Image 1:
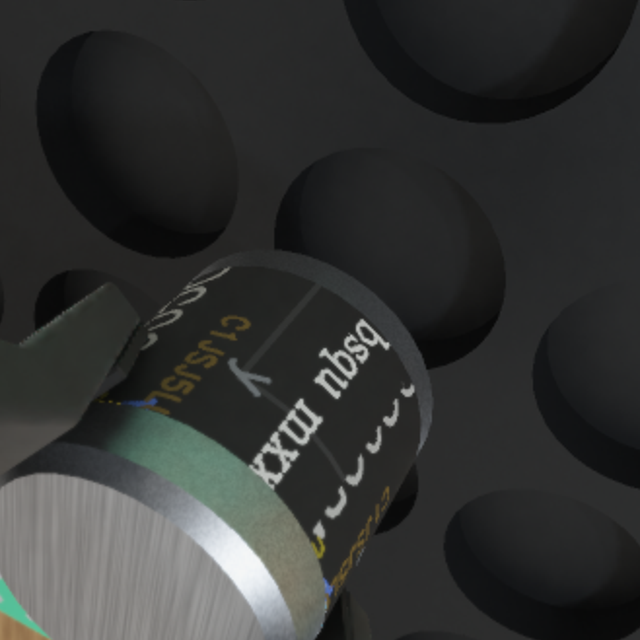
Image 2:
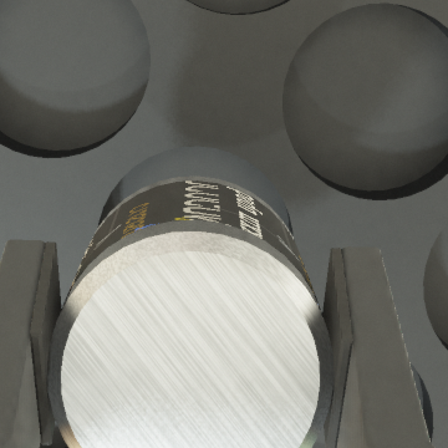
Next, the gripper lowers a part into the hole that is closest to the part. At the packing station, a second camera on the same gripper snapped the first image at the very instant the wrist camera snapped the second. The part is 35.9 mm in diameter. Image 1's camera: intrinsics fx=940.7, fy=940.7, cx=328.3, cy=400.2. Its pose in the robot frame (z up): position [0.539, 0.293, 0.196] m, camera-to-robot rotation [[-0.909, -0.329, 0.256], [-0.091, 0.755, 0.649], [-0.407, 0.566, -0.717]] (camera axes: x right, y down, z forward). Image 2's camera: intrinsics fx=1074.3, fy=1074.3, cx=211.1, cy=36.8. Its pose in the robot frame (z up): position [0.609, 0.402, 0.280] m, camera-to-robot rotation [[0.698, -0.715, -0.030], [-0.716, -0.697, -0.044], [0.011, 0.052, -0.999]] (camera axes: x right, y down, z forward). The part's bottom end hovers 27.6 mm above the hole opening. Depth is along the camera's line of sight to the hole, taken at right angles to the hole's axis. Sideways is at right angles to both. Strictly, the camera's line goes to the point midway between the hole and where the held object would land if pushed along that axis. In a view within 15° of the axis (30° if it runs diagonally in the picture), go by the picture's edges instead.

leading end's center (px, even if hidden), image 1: [305, 368]
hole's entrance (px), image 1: [384, 266]
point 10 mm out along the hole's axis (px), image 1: [359, 299]
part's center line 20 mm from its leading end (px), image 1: [230, 464]
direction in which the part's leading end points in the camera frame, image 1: [0.41, -0.57, 0.72]
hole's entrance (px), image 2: [194, 244]
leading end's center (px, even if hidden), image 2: [192, 283]
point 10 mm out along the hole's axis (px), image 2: [194, 257]
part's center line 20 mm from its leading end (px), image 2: [191, 322]
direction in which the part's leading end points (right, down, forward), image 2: [-0.01, -0.05, 1.00]
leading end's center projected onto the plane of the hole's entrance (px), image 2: [193, 242]
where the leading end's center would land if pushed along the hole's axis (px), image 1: [383, 268]
